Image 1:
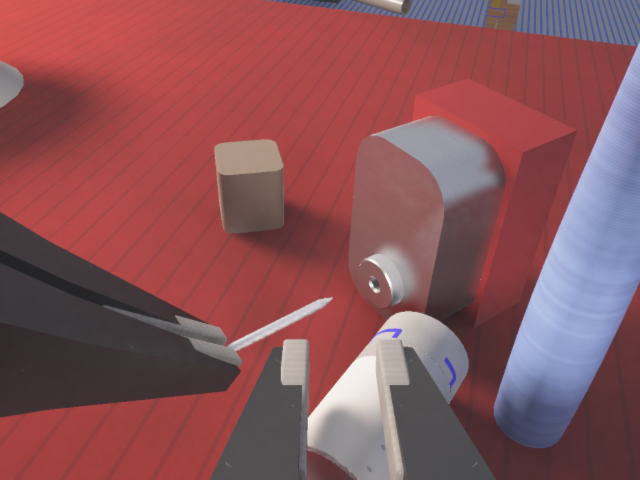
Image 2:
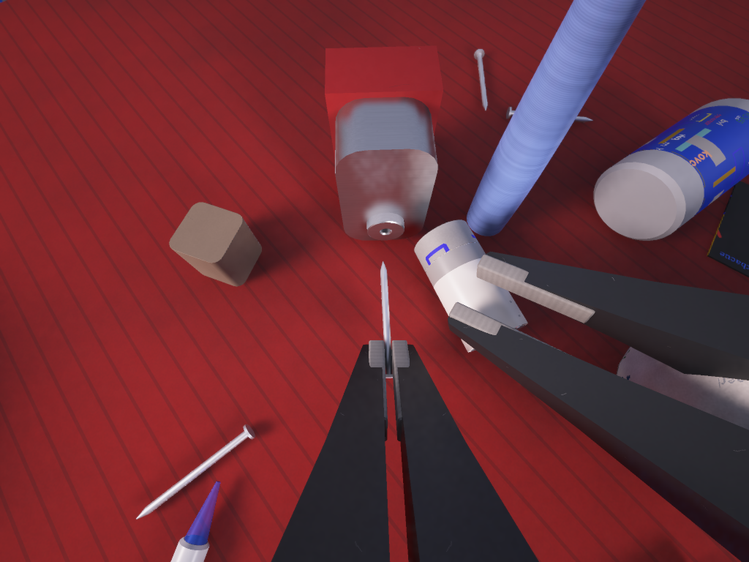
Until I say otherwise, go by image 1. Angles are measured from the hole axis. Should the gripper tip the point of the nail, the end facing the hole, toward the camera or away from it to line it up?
Away from it
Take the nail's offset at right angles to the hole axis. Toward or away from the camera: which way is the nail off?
Away from the camera
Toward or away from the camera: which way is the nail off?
Away from the camera
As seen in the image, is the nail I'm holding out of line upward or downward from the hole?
upward
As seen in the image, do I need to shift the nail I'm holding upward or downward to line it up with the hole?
downward
